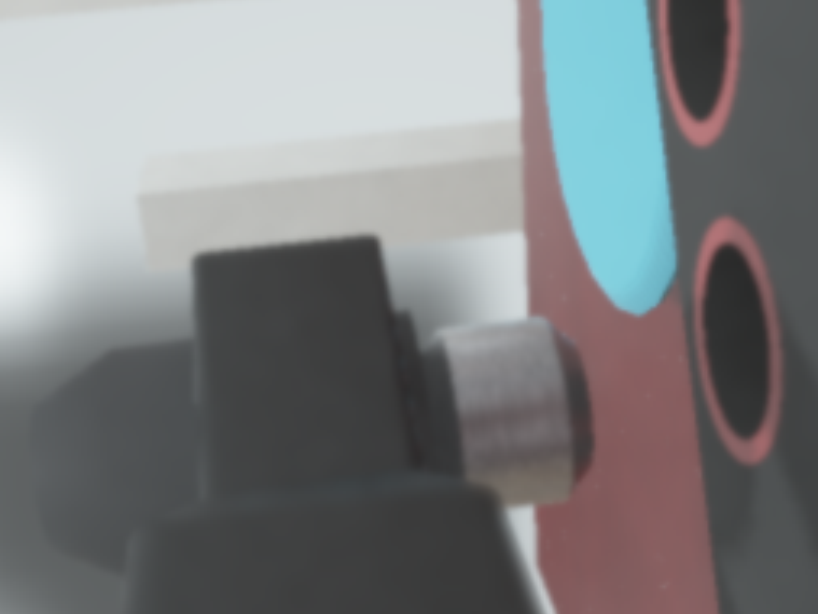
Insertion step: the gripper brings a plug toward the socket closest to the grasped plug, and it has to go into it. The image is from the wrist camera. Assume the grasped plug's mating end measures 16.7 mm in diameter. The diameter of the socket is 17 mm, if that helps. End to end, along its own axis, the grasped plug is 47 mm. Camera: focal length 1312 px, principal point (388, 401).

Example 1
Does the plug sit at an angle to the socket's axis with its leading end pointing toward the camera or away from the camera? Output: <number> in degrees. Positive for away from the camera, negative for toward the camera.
-1
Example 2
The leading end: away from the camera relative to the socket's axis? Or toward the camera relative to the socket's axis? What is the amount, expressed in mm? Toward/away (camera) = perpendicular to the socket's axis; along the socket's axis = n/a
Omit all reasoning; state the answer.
Away, 6.7 mm
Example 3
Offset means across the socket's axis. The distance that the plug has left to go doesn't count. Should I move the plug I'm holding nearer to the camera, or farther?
I should move it nearer.
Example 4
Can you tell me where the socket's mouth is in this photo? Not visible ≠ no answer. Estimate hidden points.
(734, 341)
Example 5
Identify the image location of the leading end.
(578, 405)
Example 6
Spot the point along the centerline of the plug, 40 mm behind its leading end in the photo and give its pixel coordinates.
(130, 466)
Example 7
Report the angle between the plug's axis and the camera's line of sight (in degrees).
79 degrees
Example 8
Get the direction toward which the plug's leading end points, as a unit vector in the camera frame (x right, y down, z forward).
[0.99, -0.13, 0.04]
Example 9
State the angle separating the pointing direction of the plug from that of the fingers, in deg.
90 degrees
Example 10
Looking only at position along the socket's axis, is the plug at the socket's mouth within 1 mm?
No
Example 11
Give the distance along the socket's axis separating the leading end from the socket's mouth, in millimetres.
12.5 mm
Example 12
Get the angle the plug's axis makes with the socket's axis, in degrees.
2 degrees
